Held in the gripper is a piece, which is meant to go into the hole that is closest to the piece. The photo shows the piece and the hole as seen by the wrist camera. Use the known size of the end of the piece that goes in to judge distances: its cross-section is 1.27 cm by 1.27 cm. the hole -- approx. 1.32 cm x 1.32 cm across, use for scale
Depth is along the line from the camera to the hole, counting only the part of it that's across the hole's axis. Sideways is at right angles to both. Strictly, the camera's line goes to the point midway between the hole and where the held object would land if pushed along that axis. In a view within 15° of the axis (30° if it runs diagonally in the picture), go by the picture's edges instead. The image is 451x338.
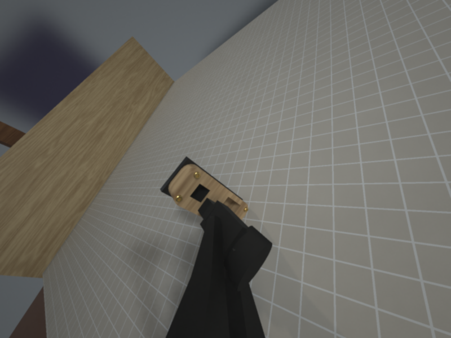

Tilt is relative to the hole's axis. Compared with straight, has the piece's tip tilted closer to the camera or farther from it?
Farther from the camera.
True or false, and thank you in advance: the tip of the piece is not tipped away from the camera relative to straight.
False
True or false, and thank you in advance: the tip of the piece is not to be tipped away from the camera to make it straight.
True
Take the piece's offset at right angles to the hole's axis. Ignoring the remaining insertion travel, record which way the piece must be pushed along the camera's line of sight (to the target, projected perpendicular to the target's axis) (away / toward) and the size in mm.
Toward, 8.2 mm
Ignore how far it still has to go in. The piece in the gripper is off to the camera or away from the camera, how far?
Away from the camera, 8.2 mm.
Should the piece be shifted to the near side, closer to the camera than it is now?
Yes
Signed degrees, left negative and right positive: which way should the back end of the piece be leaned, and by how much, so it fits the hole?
+2°
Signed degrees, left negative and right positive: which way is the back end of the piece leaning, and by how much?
-2°
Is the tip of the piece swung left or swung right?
It's swung right.
